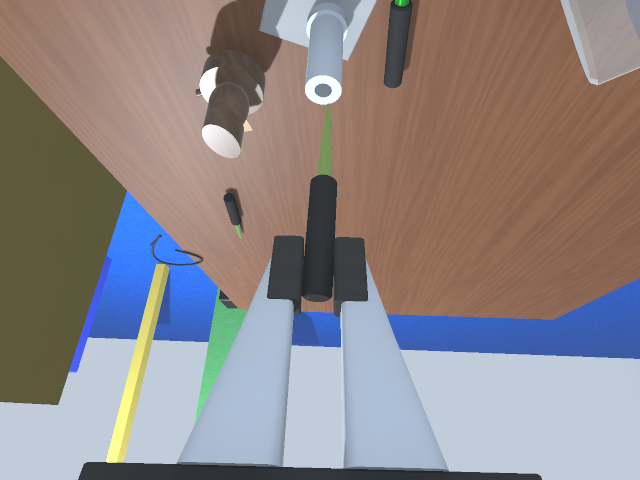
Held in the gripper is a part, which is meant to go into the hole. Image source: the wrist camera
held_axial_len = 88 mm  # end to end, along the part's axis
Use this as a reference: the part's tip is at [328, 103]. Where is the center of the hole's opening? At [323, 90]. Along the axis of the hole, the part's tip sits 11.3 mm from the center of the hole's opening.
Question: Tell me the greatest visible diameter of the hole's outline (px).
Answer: 17 px
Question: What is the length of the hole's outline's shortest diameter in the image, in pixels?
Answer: 14 px
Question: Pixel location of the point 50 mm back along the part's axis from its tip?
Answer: [322, 200]
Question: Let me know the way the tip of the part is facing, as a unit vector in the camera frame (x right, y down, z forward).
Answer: [0.06, -0.90, 0.44]
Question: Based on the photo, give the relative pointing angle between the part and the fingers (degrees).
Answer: 14°
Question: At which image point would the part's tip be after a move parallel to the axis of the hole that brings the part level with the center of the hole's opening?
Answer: [329, 85]
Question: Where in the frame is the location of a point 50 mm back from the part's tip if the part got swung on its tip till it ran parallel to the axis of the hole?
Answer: [323, 201]
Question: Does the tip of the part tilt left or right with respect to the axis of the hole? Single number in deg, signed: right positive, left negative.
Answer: 1
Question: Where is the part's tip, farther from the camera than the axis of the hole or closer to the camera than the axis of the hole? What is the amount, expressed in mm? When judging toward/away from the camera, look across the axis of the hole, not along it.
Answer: closer, 3 mm
